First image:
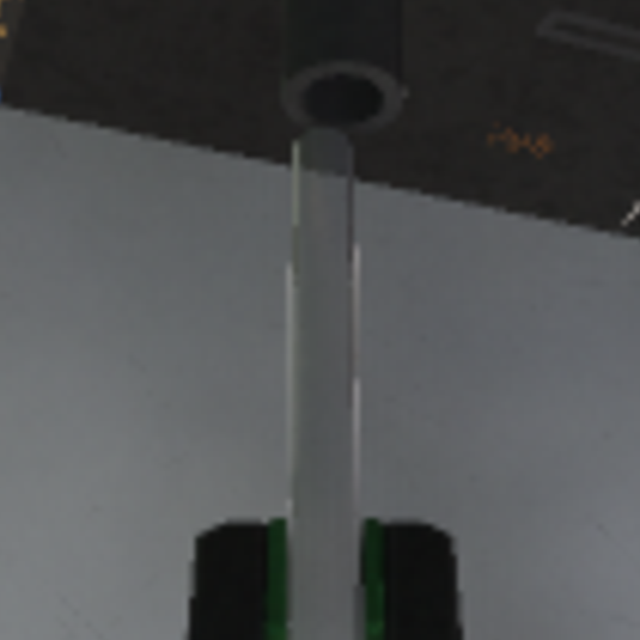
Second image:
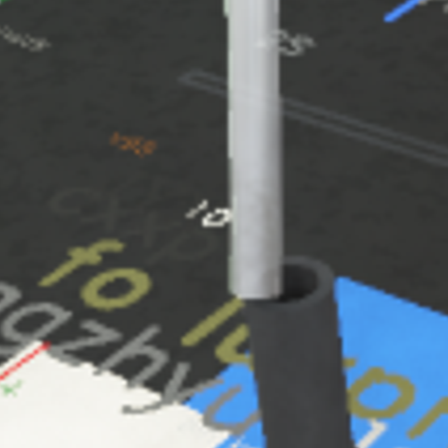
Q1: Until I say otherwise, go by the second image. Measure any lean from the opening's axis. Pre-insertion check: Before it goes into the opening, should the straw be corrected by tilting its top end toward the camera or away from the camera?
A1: Its top end should be tilted 16° toward the camera.
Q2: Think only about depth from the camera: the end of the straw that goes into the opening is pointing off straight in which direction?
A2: Toward the camera
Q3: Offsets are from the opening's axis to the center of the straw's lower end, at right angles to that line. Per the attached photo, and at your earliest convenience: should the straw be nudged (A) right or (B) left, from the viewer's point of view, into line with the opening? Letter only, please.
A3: A
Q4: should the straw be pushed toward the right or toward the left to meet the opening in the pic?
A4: toward the right
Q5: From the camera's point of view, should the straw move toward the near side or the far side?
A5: Toward the far side.
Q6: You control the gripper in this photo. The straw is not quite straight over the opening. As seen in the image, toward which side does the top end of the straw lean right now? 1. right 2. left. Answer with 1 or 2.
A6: 1
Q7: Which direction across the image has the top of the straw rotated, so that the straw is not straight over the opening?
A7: Right
